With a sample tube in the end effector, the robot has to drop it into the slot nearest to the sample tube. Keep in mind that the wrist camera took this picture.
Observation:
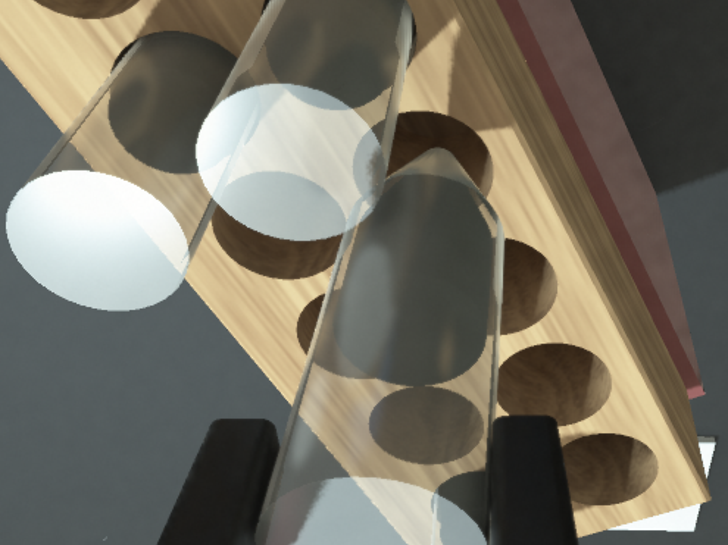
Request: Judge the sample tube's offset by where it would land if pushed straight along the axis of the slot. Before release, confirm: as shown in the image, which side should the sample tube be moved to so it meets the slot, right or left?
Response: Left
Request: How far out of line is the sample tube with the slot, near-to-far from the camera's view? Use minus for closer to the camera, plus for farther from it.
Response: -8.5 mm
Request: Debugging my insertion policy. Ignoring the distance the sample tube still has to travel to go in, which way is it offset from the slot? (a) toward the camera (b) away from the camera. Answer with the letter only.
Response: a
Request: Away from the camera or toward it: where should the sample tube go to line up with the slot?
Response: Away from it
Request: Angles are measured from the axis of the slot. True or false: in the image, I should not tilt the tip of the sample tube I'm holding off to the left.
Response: False
